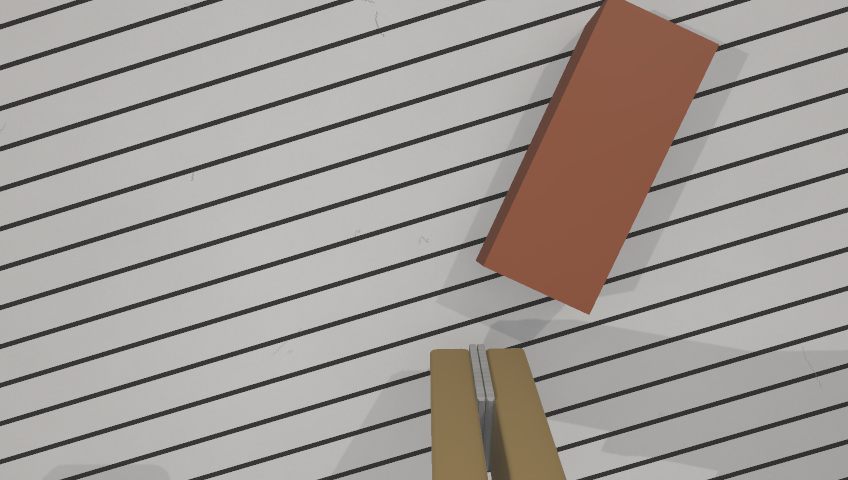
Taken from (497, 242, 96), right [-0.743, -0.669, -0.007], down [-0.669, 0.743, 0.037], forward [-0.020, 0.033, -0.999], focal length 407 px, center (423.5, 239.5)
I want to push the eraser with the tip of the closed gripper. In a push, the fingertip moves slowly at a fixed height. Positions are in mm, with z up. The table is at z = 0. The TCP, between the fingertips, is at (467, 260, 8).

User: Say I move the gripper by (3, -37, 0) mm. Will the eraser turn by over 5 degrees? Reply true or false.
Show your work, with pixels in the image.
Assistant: The push goes from (474, 378) to (578, 243).
In the image, it goes mostly up.
The center of mass is at (587, 161).
The push's line passes right of the center of mass.
Pushing up, right of the center of mass, turns it counterclockwise.
Answer: true

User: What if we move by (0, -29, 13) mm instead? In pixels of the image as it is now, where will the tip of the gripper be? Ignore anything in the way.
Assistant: (589, 290)
